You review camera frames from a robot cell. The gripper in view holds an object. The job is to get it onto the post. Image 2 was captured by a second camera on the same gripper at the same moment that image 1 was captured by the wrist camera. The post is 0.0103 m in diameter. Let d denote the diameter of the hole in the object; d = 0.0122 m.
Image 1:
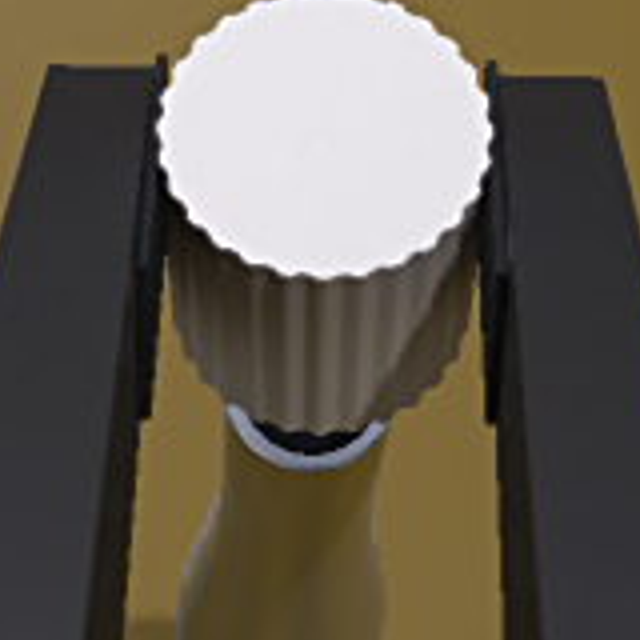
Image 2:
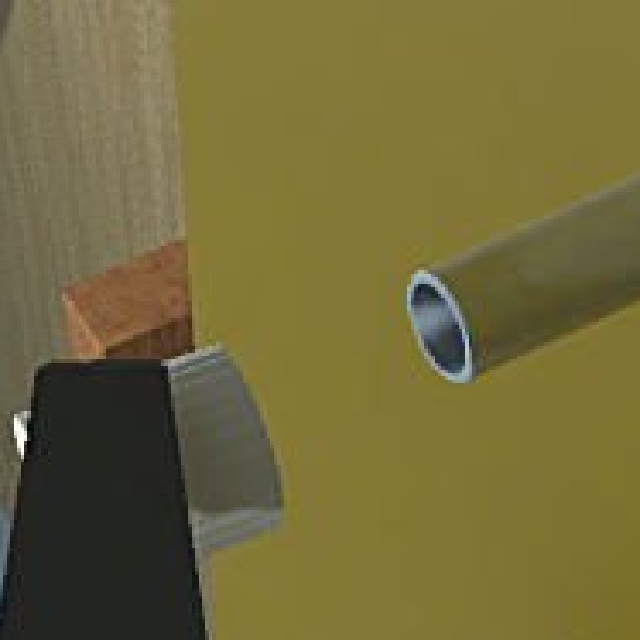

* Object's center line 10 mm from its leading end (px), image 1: (323, 206)
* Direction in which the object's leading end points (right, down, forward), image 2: [0.93, -0.34, 0.11]
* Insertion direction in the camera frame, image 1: [-0.06, 0.42, 0.90]
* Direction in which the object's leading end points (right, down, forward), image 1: [-0.02, 0.52, 0.85]
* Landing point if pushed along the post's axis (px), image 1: (306, 414)
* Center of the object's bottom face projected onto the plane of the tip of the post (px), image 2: (448, 345)
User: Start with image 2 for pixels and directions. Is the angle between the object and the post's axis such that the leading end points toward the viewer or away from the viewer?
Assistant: Toward
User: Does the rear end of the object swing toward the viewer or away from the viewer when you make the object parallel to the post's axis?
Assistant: Toward
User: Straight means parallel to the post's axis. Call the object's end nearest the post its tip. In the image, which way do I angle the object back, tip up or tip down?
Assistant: Tip up
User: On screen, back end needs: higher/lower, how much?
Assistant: Lower, 5°
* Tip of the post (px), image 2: (438, 329)
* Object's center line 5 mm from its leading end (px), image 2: (190, 457)
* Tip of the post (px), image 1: (310, 388)
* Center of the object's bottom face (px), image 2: (245, 437)
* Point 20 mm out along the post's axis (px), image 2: (233, 421)
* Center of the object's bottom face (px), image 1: (321, 296)
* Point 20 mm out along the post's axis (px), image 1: (326, 266)
